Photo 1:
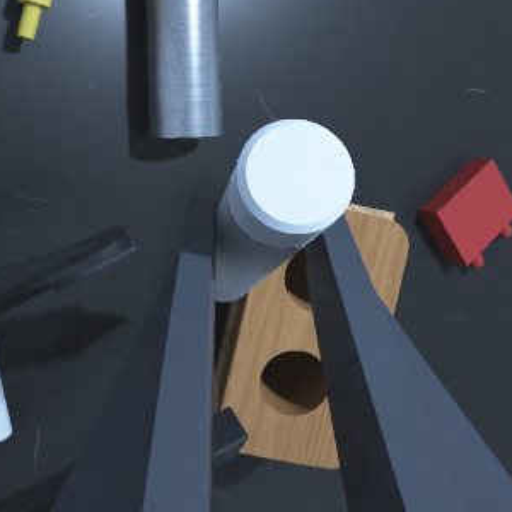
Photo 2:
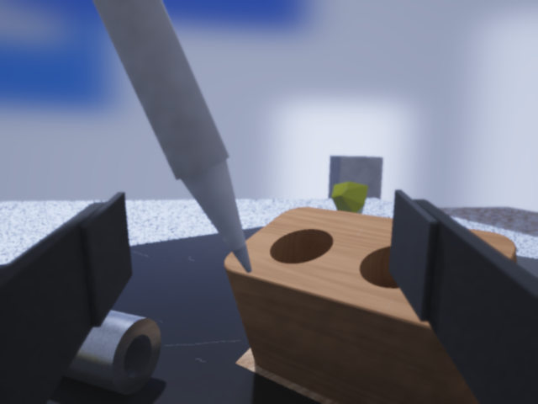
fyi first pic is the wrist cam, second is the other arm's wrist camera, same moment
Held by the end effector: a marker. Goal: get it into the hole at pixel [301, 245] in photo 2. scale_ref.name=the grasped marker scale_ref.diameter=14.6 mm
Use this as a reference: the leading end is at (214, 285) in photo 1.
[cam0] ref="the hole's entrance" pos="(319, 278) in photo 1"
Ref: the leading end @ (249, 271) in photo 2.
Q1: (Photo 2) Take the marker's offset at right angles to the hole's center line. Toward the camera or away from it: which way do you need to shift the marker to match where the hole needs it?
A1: Away

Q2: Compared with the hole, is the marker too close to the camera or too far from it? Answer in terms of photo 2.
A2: Too close

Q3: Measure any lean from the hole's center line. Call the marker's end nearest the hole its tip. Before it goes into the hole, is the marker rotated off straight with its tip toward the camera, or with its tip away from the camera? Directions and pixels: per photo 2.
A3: It's rotated with its tip toward the camera.
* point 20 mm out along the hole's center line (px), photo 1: (328, 287)
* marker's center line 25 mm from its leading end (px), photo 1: (222, 275)
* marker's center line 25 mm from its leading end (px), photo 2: (210, 185)
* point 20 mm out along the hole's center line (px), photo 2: (288, 190)
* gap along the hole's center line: 11.5 mm
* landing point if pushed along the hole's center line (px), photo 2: (259, 306)
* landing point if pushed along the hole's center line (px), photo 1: (215, 280)
